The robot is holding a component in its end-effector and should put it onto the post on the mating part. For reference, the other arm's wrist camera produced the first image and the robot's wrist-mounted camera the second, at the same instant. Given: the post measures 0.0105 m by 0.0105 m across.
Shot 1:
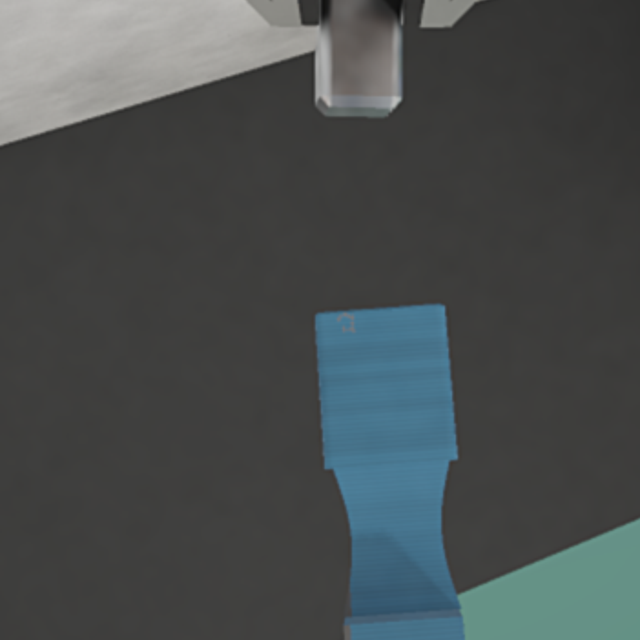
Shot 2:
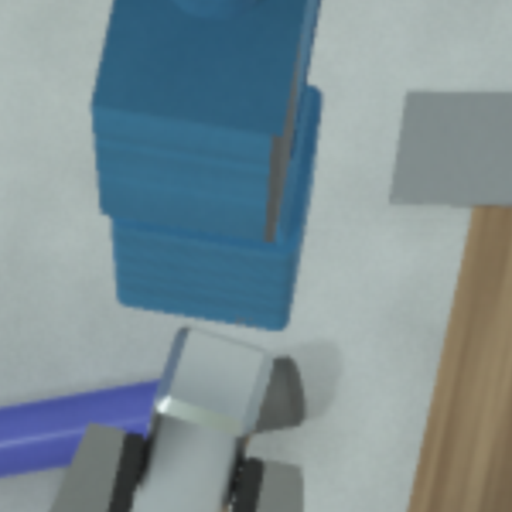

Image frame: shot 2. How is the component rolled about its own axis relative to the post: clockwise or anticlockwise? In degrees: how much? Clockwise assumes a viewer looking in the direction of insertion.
7 deg anticlockwise

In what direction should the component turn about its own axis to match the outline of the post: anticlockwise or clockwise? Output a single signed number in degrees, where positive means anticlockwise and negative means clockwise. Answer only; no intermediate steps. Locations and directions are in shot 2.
-7

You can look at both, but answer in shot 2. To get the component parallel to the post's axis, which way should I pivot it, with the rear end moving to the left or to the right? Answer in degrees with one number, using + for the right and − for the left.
4

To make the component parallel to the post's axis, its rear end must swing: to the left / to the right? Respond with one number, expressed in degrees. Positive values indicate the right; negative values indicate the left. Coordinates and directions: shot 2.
4

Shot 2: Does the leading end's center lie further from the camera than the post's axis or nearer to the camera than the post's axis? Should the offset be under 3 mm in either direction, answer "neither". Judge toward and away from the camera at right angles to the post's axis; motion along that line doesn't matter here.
neither

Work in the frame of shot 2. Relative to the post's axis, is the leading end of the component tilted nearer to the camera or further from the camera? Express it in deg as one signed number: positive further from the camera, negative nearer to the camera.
7

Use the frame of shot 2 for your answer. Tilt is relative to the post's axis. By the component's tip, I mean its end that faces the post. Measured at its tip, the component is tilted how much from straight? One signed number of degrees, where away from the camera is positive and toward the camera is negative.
+7°

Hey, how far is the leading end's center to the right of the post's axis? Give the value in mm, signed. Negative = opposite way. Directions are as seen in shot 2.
-3.0
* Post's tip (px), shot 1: x=357, y=112
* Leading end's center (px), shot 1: x=379, y=314
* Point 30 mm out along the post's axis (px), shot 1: x=355, y=346
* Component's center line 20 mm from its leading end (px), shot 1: x=391, y=474
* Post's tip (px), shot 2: x=215, y=374
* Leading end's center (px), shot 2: x=215, y=240
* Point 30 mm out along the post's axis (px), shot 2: x=252, y=232
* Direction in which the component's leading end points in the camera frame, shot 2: [-0.04, 0.36, 0.93]
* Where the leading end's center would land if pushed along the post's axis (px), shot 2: x=187, y=363
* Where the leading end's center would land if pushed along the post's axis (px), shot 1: x=381, y=112
